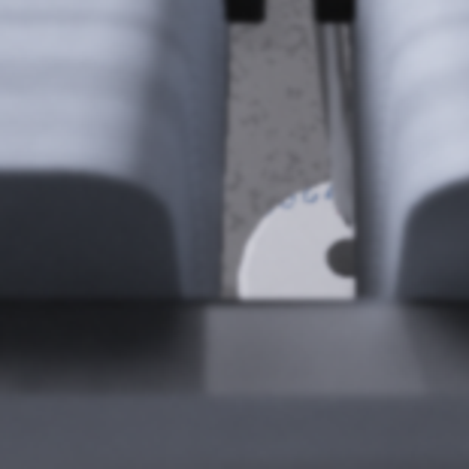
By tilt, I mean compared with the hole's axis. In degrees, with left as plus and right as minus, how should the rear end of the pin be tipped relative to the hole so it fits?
-6°
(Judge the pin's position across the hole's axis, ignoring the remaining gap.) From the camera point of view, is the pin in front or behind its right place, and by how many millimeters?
Behind, 1 mm
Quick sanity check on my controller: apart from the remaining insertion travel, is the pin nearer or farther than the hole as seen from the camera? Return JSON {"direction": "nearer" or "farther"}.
{"direction": "farther"}
